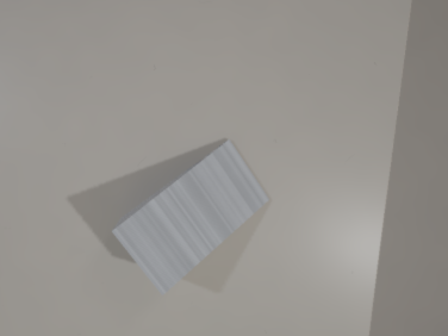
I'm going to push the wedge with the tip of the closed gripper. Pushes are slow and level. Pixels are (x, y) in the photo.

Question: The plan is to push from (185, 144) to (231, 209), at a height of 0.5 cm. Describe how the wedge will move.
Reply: It slides, and turns clockwise by about 40° (seen from above).

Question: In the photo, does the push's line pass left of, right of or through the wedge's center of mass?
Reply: Right of it

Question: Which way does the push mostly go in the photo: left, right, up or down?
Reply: down
